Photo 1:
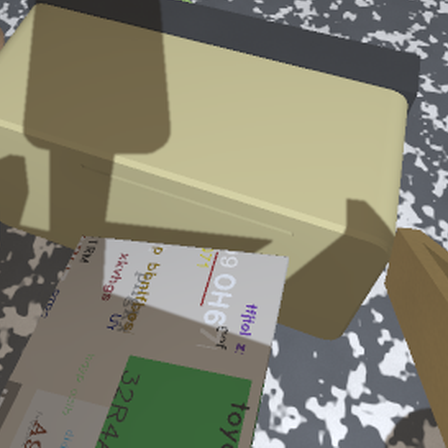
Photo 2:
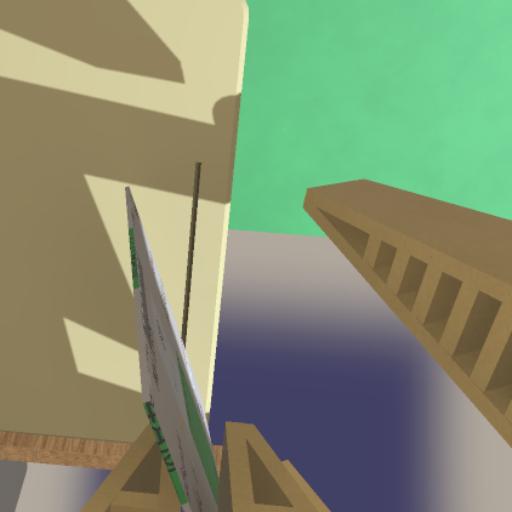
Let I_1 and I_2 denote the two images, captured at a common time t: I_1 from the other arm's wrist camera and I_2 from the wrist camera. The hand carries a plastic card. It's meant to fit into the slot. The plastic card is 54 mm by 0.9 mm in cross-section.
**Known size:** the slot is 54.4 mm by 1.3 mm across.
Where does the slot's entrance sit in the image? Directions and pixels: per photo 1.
(182, 198)

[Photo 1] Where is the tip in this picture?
(176, 245)

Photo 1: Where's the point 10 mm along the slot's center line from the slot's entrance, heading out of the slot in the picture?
(169, 234)

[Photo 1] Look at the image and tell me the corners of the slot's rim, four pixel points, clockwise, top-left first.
(85, 166), (289, 231), (288, 234), (85, 168)

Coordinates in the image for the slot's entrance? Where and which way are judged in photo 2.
(189, 273)

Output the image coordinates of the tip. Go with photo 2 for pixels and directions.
(164, 295)

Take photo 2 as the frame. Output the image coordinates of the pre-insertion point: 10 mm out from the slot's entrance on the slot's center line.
(188, 290)

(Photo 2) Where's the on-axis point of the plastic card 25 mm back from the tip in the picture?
(173, 347)

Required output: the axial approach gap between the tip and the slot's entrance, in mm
9.6

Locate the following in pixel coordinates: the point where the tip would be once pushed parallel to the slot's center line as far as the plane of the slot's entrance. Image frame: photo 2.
(166, 279)

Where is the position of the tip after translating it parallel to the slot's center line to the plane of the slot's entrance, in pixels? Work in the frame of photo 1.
(189, 211)

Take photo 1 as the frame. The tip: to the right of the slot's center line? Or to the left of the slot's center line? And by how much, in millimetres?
2.6 mm right

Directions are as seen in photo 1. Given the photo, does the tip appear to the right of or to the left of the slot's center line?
right

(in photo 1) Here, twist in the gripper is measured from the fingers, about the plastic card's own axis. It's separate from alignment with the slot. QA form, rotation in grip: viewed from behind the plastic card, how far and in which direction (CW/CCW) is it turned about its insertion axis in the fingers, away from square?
21° CCW

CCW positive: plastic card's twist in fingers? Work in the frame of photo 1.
+21°

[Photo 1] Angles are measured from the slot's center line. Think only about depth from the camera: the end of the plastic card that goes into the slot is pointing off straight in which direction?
Away from the camera

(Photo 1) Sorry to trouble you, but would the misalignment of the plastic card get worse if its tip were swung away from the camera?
Yes

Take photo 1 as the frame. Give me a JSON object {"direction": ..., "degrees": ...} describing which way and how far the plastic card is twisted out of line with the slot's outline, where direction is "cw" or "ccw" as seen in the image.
{"direction": "ccw", "degrees": 21}

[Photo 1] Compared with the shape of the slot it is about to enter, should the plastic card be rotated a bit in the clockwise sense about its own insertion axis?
Yes

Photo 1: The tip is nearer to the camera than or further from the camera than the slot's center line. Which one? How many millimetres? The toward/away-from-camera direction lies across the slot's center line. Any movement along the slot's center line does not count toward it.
5.0 mm further

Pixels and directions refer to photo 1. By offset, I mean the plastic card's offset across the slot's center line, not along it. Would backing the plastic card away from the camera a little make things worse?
Yes

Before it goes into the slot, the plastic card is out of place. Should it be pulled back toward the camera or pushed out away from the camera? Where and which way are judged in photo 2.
Pulled back
